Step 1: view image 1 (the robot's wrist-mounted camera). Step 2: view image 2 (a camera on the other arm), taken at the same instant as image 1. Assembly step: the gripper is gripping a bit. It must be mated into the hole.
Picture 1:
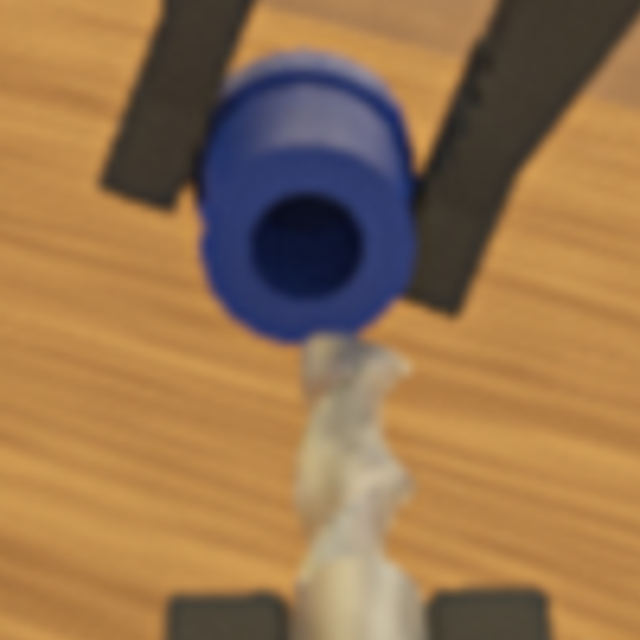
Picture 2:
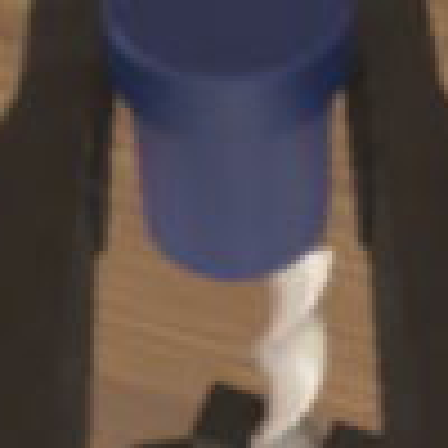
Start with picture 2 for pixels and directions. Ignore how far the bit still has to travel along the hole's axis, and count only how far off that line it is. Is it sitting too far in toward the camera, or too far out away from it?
Too far out away from it
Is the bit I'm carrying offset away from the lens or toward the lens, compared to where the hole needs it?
It's offset away from the lens.
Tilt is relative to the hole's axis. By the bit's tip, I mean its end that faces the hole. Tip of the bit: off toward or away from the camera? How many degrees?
Toward, 2°
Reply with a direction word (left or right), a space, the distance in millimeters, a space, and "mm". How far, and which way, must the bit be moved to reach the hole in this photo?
left 5.4 mm
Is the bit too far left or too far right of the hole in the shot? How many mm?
Right, 5.4 mm
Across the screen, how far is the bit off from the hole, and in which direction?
5.4 mm to the right
